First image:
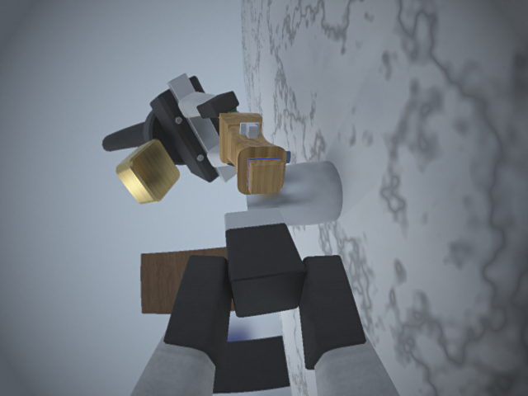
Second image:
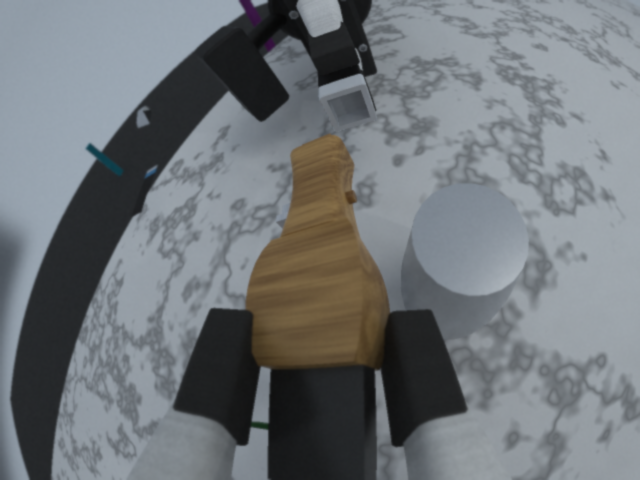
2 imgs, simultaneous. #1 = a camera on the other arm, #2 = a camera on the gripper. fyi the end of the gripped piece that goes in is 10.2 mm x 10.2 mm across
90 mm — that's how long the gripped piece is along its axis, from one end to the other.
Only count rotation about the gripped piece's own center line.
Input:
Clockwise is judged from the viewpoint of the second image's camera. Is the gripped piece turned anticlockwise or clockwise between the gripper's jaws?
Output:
anticlockwise
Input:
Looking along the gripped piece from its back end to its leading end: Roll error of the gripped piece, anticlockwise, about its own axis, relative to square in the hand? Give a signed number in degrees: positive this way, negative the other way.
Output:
26
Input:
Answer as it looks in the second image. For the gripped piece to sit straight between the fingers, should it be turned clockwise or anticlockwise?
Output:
clockwise
